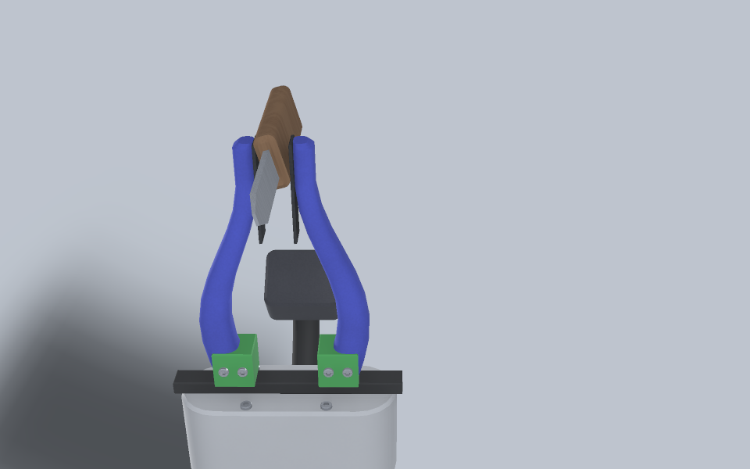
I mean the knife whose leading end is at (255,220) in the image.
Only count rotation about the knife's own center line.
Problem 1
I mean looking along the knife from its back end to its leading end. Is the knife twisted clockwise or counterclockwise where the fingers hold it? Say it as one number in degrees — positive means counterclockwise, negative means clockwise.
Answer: -15
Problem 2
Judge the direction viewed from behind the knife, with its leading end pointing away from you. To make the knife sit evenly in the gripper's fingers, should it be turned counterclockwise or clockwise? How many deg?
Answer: counterclockwise, 15°
